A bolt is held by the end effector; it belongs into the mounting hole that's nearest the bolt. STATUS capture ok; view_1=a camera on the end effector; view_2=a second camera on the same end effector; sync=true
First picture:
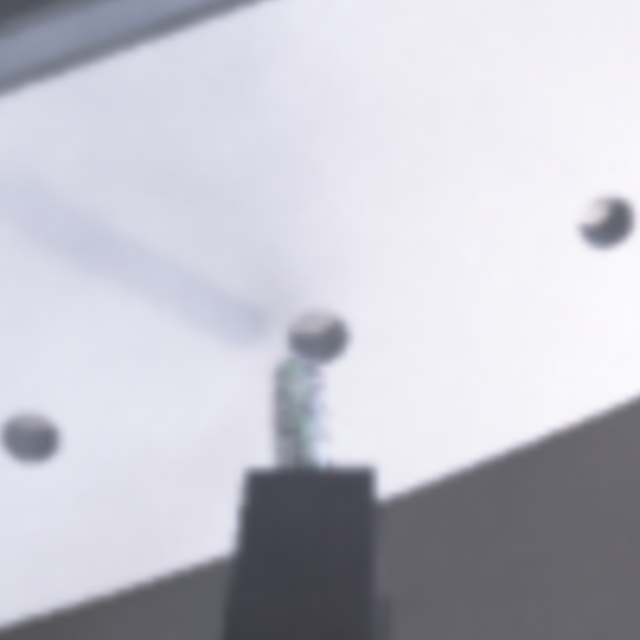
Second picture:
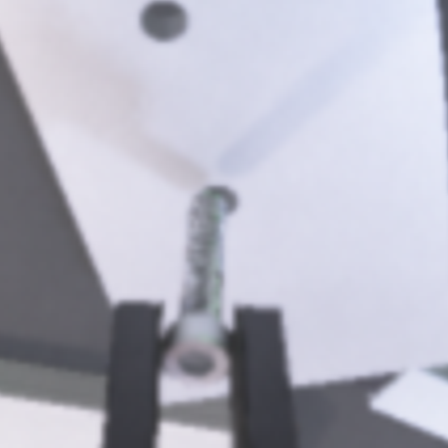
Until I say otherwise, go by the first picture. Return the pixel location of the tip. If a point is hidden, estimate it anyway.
(299, 377)
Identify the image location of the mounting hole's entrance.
(318, 338)
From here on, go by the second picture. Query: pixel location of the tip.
(207, 206)
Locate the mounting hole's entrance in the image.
(217, 202)
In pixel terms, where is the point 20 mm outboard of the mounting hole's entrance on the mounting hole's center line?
(219, 286)
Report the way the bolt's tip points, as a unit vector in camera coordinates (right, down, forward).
[0.10, -0.70, 0.71]
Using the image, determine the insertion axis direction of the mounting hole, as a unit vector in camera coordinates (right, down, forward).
[0.05, -0.78, 0.62]
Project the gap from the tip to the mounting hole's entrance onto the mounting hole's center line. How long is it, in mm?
5.0 mm
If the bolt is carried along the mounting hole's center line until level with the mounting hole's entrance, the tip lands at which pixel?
(207, 187)
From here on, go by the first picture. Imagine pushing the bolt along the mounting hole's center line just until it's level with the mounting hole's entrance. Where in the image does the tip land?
(293, 355)
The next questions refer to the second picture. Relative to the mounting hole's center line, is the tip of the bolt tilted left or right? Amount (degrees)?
2° right
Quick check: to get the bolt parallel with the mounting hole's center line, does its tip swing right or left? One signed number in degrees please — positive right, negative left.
-2
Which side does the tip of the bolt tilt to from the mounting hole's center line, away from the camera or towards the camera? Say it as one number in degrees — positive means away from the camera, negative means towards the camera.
7
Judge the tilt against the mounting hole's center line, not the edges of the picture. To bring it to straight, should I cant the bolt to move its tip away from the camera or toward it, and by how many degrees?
Tip toward the camera, 7°
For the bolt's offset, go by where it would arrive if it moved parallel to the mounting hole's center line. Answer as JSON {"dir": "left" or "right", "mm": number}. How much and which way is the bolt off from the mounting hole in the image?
{"dir": "left", "mm": 1.6}
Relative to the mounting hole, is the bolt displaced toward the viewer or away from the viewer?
Toward the viewer
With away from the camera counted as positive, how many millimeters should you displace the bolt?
3.1 mm
